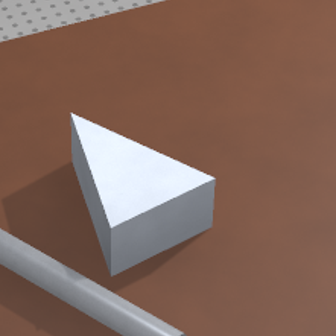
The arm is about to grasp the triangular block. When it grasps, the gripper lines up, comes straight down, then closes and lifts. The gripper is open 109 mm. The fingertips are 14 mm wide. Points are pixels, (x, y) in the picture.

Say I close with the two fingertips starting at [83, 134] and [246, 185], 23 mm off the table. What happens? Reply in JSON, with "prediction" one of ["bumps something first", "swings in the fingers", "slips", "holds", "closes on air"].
{"prediction": "bumps something first"}
